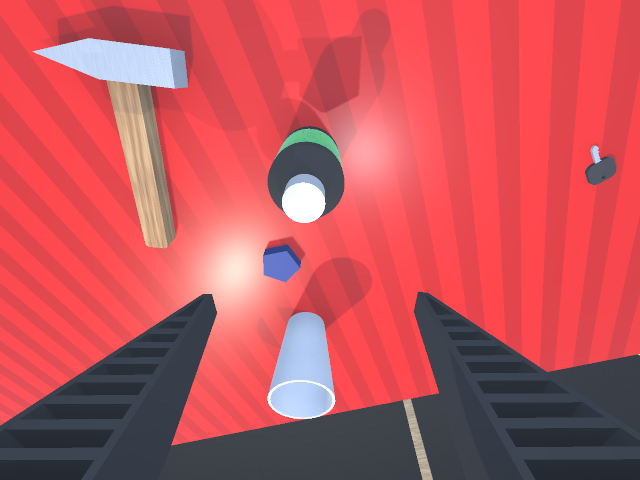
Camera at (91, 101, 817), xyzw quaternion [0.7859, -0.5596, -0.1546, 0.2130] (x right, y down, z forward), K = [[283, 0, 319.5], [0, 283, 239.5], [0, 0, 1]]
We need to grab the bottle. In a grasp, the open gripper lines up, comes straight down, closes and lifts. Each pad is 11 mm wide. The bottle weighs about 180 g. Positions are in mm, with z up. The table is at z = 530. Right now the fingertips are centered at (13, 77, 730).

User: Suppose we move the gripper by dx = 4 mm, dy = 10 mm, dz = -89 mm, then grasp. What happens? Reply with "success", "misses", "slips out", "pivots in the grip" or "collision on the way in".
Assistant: success

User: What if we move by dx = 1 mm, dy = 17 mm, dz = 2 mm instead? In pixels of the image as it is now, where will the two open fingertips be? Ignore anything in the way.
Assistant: (169, 295) and (378, 293)

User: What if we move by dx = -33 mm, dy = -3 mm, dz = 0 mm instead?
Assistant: (211, 354) and (387, 353)

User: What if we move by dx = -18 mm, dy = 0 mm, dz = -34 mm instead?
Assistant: (229, 284) and (381, 282)

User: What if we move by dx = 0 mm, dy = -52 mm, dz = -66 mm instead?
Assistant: (328, 251) and (457, 250)

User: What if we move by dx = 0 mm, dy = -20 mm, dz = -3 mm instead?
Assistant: (263, 310) and (455, 309)

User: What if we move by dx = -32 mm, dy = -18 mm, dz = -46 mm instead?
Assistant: (261, 294) and (395, 293)

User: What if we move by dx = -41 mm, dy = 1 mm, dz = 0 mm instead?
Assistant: (200, 362) and (372, 361)
